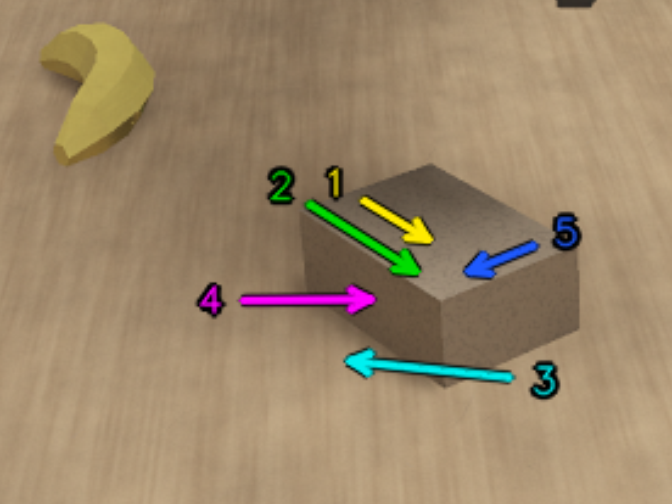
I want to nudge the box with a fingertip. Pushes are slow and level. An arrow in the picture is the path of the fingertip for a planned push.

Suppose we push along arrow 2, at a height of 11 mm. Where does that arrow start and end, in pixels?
From [309, 204] to [415, 271]

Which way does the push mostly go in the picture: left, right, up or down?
right

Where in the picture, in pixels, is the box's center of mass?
[437, 269]

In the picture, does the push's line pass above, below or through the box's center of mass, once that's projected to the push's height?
Through it

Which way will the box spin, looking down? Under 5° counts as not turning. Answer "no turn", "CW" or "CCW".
no turn
